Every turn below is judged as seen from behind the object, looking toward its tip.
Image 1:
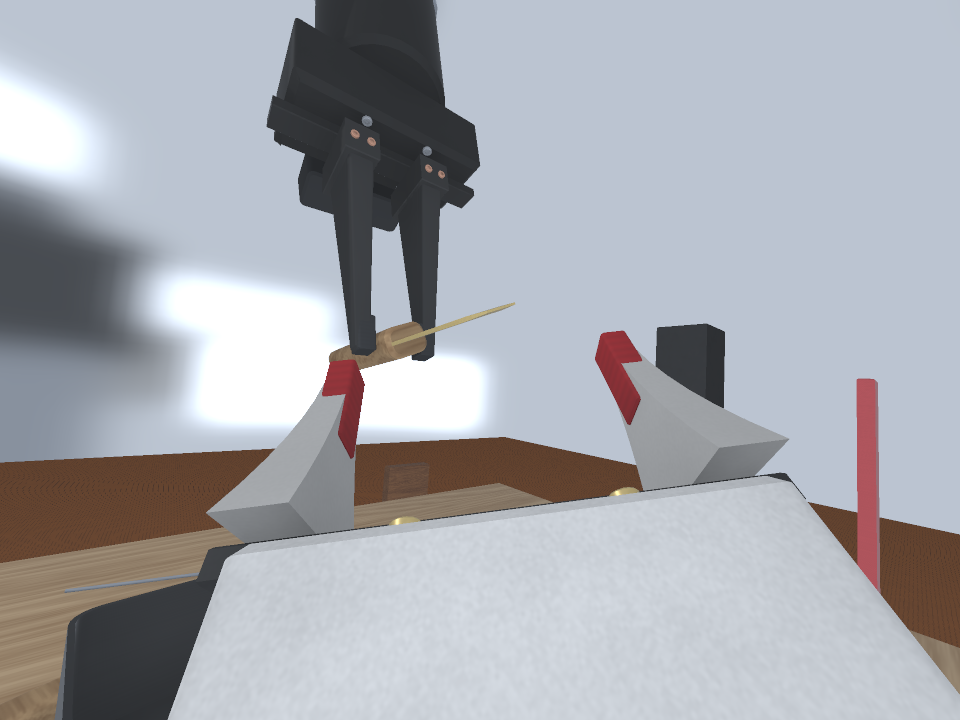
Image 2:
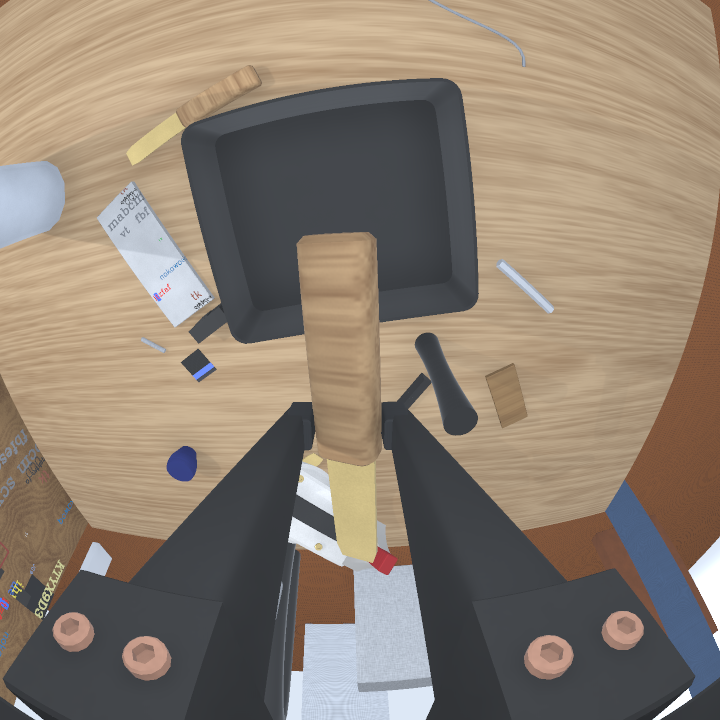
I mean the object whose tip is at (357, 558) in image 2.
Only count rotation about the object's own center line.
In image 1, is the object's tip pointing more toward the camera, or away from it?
toward
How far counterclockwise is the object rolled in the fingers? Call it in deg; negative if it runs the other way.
-22.7
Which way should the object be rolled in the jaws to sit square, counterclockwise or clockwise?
counterclockwise
